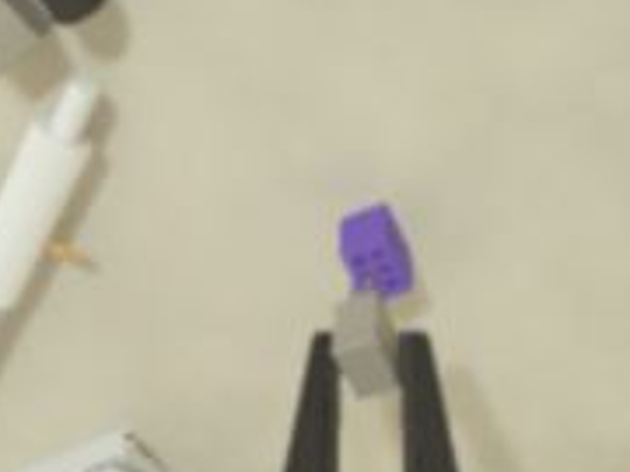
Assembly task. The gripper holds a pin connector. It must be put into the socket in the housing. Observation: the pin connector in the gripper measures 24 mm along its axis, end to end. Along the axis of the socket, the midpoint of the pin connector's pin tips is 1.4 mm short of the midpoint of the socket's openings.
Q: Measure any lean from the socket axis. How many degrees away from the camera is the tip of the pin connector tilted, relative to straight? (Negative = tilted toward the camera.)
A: 3°
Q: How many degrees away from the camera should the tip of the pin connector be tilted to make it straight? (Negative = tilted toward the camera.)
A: -3°
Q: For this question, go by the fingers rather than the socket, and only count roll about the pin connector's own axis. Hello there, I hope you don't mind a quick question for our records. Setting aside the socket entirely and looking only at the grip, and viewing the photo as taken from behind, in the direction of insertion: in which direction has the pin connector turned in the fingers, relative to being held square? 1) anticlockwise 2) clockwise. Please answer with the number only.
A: 1
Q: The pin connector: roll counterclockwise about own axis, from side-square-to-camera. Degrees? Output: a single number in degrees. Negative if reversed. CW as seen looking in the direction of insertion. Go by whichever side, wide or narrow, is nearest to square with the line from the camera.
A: 25
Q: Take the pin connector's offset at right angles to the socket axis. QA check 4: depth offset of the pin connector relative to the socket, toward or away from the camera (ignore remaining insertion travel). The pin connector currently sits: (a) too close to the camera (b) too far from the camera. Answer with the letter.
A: b
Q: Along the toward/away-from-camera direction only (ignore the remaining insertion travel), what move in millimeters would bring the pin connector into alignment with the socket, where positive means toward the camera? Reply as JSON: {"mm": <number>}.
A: {"mm": 4.0}
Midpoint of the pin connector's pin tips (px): (368, 294)
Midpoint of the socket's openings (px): (376, 273)
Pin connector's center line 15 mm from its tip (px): (367, 340)
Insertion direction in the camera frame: [0.01, -0.63, 0.77]
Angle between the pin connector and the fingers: 7°
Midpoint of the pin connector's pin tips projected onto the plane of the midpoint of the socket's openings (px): (368, 290)
